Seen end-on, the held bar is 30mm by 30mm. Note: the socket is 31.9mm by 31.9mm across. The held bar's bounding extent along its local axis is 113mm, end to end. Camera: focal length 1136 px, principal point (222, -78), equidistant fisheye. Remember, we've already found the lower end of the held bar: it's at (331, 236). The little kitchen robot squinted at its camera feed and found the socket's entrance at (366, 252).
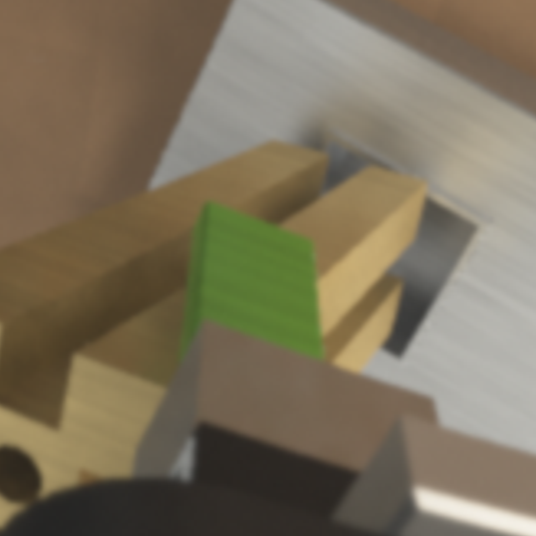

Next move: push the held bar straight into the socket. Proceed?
No. Tilt the held bar's rear end 4 degrees left and 5 degrees down in the image, pivoting on its leading end. Roll it 15 degrees clockwise, as seen from its rear end. Move the held bar 5.5 mm right and 3.8 mm down in the image. Then push it straight in.
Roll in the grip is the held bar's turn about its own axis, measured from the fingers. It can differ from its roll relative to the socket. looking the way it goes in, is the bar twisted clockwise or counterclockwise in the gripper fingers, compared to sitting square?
counterclockwise
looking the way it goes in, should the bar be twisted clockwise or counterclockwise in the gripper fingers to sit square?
clockwise
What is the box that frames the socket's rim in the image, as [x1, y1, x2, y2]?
[261, 139, 479, 360]
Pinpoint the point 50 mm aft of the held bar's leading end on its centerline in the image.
(239, 309)
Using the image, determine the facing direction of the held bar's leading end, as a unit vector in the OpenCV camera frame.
[0.35, 0.05, 0.93]
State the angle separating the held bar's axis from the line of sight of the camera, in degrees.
20 degrees
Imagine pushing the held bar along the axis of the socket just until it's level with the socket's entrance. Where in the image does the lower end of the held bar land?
(339, 230)
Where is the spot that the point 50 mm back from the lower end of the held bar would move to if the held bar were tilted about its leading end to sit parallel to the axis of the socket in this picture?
(217, 334)
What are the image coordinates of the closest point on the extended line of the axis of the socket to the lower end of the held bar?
(359, 259)
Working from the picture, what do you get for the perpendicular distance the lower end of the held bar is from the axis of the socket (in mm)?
6.7 mm
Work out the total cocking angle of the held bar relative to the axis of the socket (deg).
6 degrees
